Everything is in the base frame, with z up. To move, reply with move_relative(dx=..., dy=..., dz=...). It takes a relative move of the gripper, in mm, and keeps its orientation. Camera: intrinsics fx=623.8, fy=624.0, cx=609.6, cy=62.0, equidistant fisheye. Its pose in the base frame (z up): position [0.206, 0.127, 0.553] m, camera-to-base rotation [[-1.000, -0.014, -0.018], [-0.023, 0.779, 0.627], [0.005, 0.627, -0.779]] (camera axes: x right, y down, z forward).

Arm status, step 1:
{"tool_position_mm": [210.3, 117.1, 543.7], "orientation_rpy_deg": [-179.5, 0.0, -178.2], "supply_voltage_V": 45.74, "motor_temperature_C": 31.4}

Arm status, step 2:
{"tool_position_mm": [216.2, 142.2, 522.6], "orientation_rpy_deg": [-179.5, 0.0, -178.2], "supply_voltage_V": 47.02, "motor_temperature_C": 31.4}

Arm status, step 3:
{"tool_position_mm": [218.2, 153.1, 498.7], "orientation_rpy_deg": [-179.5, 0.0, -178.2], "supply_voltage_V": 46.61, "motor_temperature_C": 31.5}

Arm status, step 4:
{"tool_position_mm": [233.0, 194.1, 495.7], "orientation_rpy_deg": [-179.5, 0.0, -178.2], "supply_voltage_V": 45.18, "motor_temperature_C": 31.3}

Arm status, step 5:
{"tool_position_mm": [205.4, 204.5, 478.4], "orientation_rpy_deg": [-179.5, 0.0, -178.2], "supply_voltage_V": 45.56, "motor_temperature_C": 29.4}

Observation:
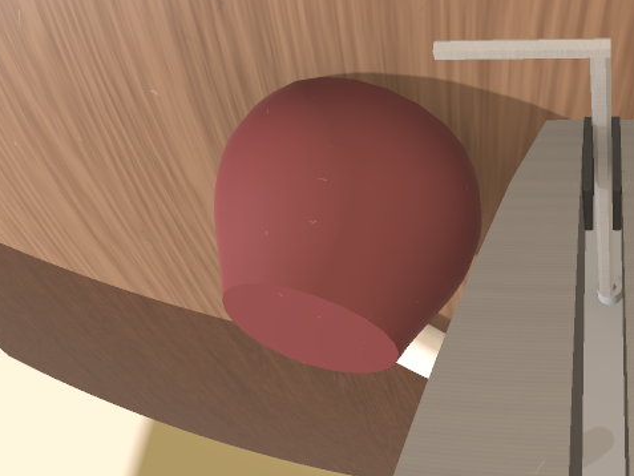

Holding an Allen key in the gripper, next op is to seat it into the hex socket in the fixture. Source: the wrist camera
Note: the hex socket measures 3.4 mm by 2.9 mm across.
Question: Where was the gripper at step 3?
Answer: [218.2, 153.1, 498.7]
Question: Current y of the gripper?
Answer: 204.5
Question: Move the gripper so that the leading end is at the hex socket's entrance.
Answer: move_relative(dx=-0.8, dy=1.2, dz=-2.3)
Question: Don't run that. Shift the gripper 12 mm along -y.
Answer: move_relative(dx=0.0, dy=-12.0, dz=0.0)
